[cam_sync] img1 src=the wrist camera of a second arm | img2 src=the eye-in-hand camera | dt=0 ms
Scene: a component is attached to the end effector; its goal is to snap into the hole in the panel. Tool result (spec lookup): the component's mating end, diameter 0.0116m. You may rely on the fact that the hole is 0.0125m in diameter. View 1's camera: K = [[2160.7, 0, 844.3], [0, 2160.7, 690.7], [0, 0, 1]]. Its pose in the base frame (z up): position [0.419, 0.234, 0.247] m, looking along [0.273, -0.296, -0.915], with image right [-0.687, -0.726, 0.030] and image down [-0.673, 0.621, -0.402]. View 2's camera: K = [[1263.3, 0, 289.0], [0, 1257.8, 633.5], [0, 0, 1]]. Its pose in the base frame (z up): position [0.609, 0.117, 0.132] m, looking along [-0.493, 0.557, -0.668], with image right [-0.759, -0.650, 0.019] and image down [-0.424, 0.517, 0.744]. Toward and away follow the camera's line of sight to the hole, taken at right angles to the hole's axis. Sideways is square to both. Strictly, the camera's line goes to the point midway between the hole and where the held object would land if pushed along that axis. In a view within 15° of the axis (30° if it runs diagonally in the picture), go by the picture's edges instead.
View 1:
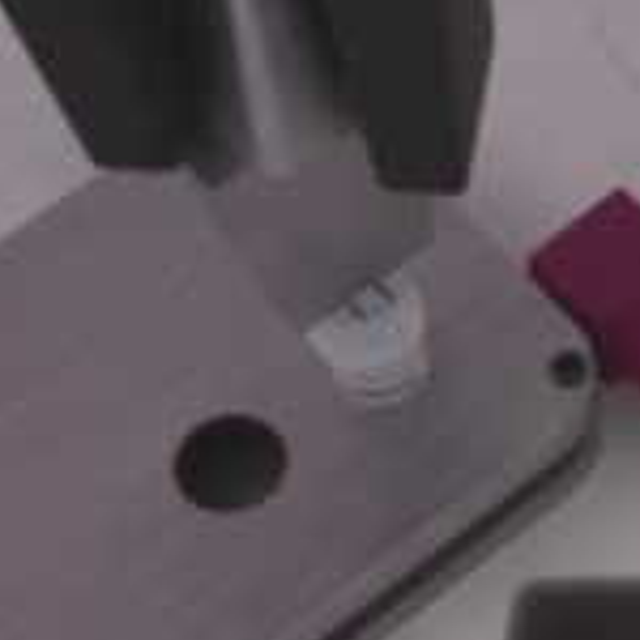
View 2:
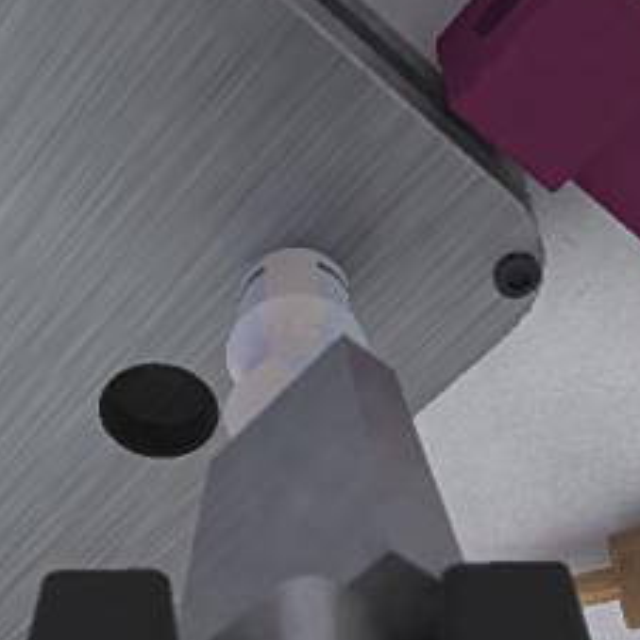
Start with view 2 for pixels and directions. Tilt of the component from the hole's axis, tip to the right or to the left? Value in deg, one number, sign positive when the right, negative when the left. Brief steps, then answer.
Tip at [294, 294]
30 mm back along its center line: [301, 483]
If it were straight, that would be at [301, 483]
The difference has a component of 0.0 px to the left
At about 11.18 px/mm, that's 0.0 / 11.18 = 0.0 mm
Its back end leans asin(0.0 / 30) = 0° that way
Final answer: 0
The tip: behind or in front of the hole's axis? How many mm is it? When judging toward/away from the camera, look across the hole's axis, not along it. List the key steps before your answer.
View 2: tip at [294, 294], hole at [159, 412]
View 1: tip at [380, 367], hole at [230, 463]
Let g be the gap along the axis, d the offset away from view 2's camera, and s the offset to the right in view 2
s ≈ 14.5 mm
In view 2 it looks -13.6 mm out along the axis: 0.62 g + 0.78 d - 0.06 s = -13.6
In view 1 it looks 3.8 mm out along the axis: 0.54 g - 0.67 d - 0.51 s = 3.8
Solving: g = 0.2 mm, d = -16.5 mm
Final answer: 16.5 mm in front
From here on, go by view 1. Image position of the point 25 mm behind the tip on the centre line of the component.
[344, 248]
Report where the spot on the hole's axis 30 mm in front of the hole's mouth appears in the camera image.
[166, 325]
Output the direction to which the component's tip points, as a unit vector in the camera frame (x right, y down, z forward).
[-0.03, 0.40, 0.92]
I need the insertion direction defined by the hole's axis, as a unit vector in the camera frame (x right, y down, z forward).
[-0.03, 0.40, 0.92]
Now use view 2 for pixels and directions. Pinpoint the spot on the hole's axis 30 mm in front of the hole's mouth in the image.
[143, 602]
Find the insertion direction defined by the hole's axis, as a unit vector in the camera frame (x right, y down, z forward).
[-0.02, -0.74, 0.67]
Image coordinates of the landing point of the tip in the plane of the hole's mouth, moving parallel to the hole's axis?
[294, 293]
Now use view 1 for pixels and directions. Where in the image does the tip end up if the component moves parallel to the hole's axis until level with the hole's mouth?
[381, 367]
